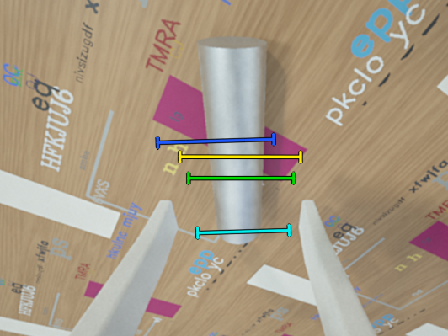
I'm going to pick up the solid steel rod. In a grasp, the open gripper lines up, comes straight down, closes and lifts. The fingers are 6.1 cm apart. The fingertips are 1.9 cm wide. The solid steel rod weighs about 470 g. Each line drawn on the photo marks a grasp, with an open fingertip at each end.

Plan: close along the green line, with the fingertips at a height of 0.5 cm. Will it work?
Yes.
